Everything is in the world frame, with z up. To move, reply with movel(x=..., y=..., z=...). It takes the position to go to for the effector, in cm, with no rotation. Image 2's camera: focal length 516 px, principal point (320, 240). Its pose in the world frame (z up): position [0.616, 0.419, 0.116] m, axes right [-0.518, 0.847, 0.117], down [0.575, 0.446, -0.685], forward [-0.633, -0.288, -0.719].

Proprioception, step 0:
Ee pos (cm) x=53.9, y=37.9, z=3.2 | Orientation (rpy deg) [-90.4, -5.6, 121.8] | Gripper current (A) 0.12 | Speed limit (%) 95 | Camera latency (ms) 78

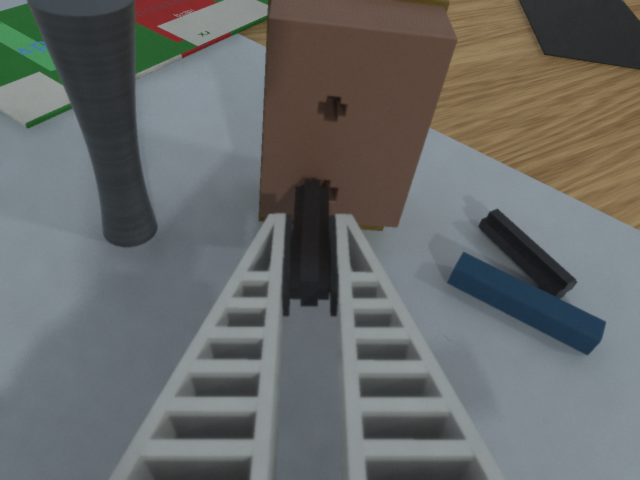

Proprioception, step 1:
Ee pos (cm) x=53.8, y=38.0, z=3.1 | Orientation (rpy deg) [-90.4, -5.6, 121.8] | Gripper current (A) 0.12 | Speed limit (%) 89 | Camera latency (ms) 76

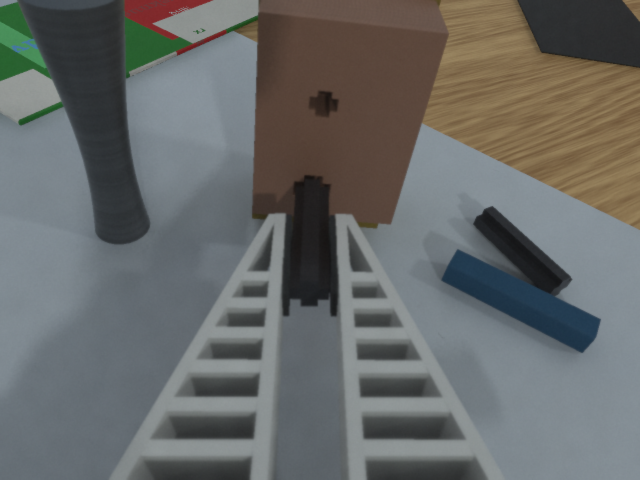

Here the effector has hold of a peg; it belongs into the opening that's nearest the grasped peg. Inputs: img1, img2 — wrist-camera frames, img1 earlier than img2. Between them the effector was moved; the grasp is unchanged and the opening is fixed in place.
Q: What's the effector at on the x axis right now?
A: 53.8
